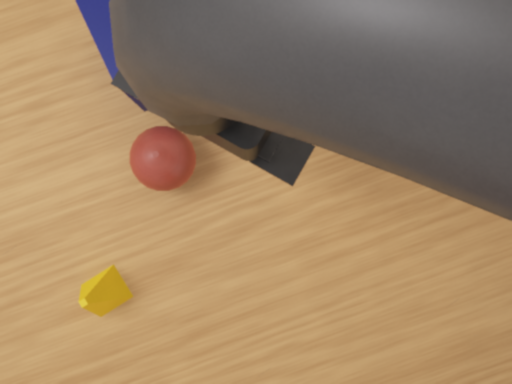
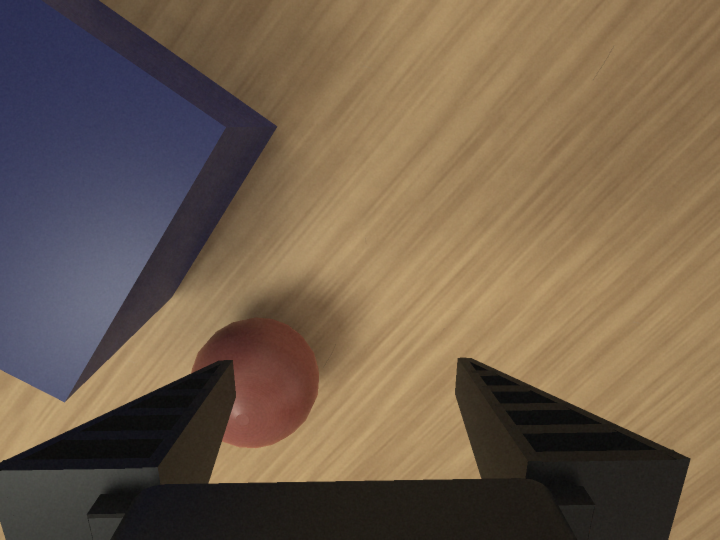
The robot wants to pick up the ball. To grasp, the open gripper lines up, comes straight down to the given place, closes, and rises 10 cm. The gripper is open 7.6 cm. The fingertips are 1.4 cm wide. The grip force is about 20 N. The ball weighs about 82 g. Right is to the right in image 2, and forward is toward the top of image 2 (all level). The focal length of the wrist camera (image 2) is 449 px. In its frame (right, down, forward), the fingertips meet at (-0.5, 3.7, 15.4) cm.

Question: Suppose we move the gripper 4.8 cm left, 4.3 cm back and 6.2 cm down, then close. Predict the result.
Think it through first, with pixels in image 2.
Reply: Open fingertips: (174, 388) and (327, 386)
Their height above the table: 3.7 cm
Way in: clear.
The fingers overlap it by 2.7 cm from their tips.
Width at the pads: 6.2 cm
Once gripped, the pads press on it about 10° from head-on.
Weight: about 82 g
Center of mass: (256, 380), 0.1 cm horizontally from the middle of where it's gripped
The pads can hold that.
Answer: It's held firmly, and lifts cleanly.
